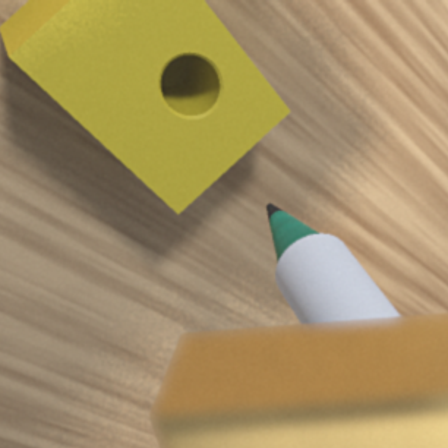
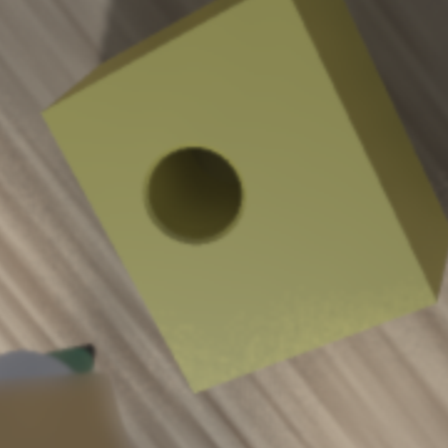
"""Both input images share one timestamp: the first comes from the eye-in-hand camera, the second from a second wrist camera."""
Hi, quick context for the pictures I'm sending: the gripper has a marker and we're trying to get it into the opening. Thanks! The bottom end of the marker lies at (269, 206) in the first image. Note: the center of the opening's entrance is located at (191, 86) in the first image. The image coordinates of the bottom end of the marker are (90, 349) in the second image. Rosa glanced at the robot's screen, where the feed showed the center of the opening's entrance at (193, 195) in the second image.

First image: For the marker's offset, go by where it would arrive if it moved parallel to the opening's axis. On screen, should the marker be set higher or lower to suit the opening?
higher
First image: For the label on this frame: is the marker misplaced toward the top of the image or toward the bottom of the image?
Bottom
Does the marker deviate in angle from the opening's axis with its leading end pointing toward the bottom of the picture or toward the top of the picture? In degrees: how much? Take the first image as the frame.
up, 7°
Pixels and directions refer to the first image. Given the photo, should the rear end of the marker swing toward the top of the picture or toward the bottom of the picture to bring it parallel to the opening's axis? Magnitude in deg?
up, 7°
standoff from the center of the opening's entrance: 74.5 mm
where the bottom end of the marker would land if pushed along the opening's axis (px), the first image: (181, 105)
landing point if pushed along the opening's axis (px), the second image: (218, 171)
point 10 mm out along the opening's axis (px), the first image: (201, 96)
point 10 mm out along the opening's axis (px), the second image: (179, 213)
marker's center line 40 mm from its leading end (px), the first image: (347, 318)
